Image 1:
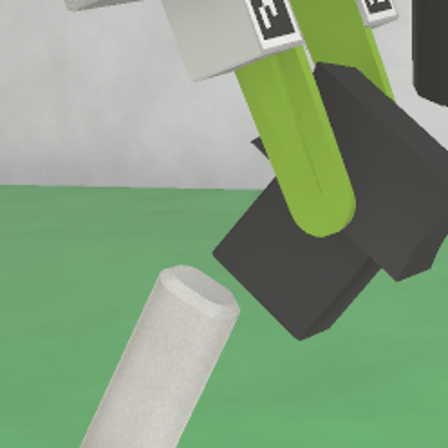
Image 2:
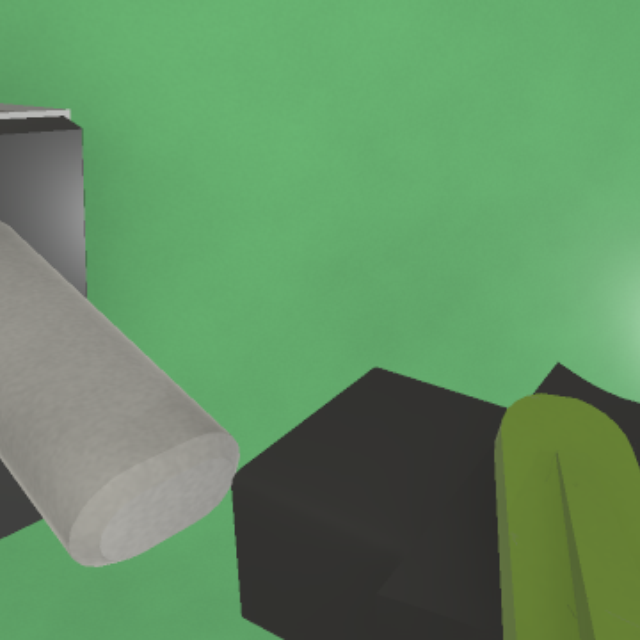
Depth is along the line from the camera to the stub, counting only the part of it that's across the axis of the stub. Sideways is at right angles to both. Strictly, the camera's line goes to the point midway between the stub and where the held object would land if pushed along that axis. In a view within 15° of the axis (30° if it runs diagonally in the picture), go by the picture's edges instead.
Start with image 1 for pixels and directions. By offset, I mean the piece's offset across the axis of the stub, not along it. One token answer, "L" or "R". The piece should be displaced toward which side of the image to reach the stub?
L
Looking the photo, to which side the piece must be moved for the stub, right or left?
Left
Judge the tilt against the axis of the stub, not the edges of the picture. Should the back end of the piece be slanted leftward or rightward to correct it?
It should be slanted leftward.
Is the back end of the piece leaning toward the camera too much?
No
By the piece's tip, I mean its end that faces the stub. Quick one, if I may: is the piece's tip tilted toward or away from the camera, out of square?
Toward
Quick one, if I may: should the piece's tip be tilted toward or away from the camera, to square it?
Away
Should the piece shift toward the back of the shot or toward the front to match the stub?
Toward the back
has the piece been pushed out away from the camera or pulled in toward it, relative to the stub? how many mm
pulled in toward the camera, 4.3 mm
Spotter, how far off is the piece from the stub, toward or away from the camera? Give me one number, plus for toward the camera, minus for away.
+4.3 mm
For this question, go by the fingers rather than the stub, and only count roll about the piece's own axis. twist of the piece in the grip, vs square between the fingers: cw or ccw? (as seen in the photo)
cw
